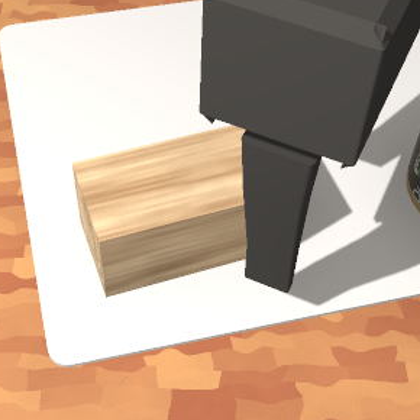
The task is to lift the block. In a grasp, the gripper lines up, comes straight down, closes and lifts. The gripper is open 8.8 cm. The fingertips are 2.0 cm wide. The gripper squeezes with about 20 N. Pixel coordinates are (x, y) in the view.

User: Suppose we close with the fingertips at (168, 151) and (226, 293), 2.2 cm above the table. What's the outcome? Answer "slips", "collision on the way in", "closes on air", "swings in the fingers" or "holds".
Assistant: holds
